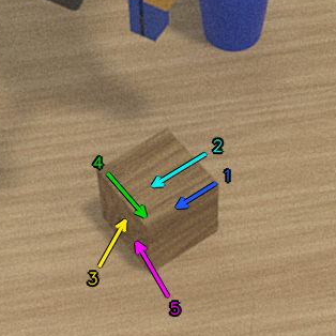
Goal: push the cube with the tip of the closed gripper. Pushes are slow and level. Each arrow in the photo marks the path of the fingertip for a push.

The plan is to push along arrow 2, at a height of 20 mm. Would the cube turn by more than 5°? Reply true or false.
true
